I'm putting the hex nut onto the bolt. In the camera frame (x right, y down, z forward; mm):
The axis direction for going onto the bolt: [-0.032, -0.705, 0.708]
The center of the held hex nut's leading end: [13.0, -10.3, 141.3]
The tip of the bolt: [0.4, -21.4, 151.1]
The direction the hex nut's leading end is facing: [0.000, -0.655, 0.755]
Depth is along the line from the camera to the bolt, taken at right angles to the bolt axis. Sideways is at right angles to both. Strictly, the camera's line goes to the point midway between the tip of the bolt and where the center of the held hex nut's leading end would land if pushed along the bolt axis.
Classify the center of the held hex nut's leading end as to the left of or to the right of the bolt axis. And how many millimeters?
right, 12 mm
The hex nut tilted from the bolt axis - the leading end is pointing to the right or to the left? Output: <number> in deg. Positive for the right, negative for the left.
1
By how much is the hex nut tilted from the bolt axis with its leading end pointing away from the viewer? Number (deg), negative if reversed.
4
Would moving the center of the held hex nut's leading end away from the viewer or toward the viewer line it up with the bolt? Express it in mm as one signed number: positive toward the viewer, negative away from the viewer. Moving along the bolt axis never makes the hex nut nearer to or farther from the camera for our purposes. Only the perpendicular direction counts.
2
